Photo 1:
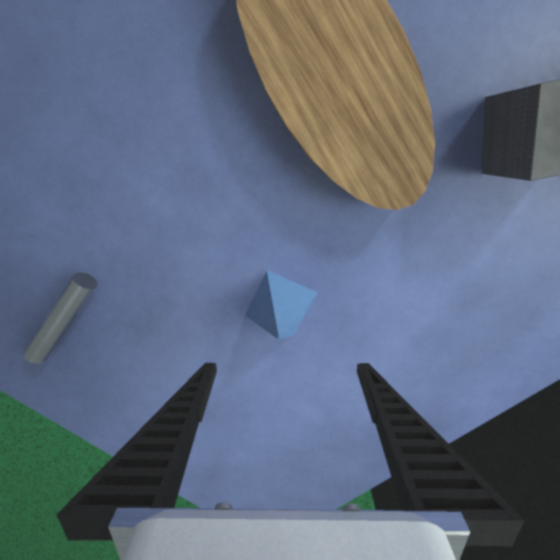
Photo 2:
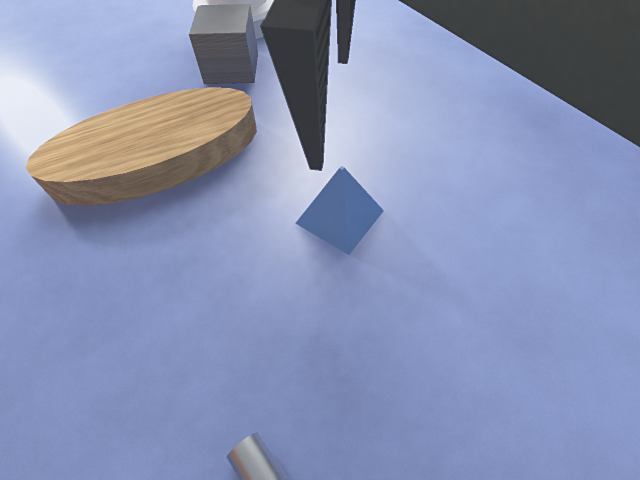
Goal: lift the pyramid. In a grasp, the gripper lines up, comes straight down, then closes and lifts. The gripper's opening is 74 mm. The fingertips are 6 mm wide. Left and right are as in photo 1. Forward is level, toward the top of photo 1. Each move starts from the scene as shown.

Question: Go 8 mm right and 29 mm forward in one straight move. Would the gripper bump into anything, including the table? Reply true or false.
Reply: false

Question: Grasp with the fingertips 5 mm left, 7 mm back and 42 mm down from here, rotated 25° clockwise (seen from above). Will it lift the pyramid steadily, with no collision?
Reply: Yes

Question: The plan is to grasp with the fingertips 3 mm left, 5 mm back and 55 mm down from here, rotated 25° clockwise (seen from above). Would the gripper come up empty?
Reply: No.

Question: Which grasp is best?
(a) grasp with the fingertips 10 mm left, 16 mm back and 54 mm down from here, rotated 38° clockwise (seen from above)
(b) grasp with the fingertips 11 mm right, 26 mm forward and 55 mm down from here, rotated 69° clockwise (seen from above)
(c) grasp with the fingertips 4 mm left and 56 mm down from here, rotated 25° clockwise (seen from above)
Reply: (c)

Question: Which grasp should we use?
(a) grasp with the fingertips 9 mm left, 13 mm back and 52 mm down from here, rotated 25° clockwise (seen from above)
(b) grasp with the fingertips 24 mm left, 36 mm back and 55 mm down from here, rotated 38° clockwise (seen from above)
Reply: (a)

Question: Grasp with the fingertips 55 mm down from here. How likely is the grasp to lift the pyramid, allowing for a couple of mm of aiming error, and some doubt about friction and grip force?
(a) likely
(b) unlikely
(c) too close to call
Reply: c
